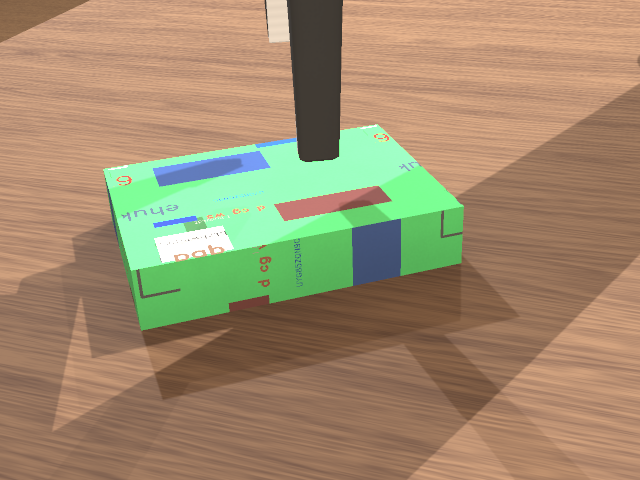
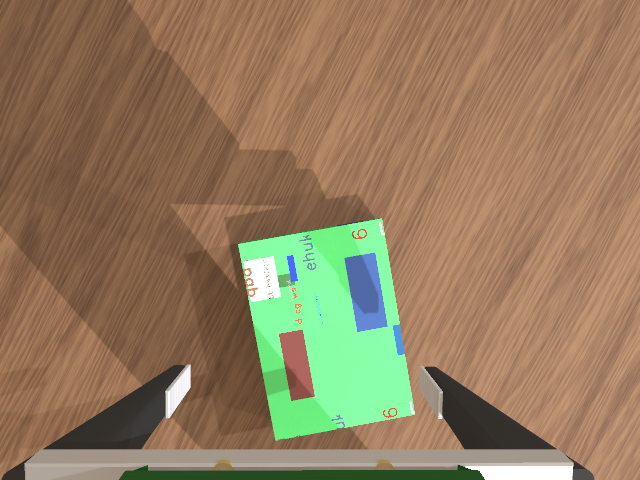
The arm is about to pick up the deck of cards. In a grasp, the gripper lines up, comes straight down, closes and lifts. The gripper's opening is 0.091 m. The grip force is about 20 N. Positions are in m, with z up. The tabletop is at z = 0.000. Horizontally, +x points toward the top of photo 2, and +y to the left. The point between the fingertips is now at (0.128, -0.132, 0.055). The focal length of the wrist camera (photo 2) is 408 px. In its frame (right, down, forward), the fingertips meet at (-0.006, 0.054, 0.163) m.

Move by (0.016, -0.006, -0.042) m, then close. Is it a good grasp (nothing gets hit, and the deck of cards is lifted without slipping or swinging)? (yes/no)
yes

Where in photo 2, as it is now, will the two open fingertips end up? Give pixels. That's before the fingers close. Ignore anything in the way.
(225, 311) and (407, 313)
